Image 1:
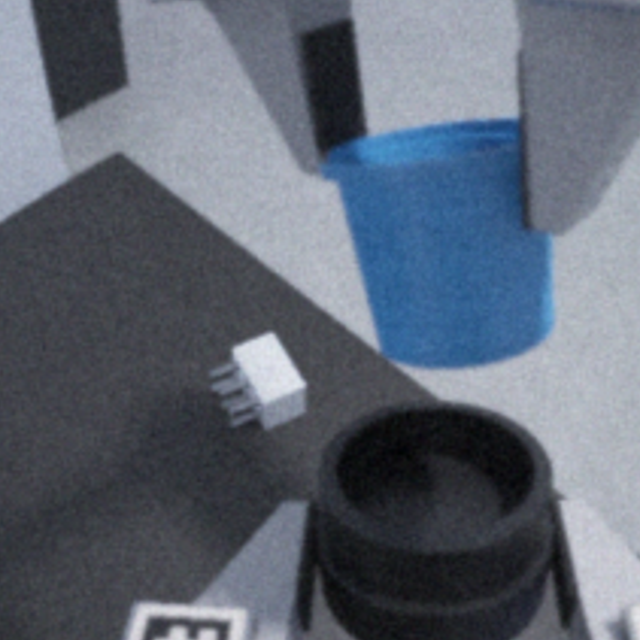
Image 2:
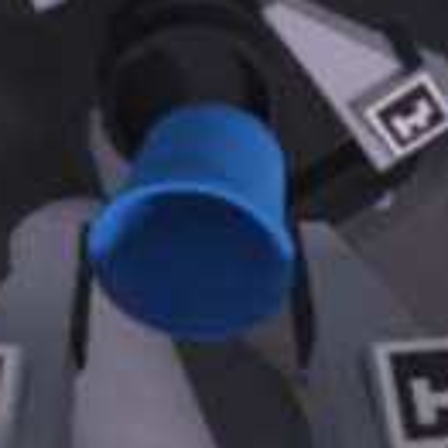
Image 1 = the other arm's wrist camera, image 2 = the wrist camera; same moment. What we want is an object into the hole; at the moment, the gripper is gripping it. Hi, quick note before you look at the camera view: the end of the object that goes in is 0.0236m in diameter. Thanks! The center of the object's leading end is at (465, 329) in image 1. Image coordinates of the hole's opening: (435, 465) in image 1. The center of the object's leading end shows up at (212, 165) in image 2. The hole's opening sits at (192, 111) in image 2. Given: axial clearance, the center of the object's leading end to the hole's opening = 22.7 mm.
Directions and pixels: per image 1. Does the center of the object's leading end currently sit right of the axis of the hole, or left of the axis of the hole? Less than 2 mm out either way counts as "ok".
right
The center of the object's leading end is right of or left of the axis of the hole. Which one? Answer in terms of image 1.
right
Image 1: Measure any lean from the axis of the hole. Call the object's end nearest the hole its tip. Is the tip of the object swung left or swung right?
It's swung right.
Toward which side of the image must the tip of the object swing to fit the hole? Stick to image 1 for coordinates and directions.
Left
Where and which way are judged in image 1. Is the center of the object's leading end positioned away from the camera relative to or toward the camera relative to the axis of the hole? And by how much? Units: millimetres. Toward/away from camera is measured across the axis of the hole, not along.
1 mm away
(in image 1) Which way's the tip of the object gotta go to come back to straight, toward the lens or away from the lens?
Away
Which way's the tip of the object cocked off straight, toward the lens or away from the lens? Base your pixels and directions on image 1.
Toward
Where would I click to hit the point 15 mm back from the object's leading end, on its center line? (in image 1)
(450, 220)
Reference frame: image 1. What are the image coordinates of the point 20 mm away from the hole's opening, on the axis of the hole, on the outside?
(437, 348)
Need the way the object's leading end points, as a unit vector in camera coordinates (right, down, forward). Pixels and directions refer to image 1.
[0.15, 0.87, 0.46]
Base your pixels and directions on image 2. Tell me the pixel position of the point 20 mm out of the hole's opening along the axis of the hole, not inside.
(195, 170)
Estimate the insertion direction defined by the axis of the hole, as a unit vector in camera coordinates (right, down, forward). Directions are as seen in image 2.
[-0.01, -0.48, 0.87]
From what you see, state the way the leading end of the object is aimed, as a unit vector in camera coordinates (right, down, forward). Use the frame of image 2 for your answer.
[0.17, -0.49, 0.85]
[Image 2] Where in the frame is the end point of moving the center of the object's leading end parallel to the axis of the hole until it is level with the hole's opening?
(206, 98)
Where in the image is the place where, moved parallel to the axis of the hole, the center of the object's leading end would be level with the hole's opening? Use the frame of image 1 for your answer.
(460, 462)
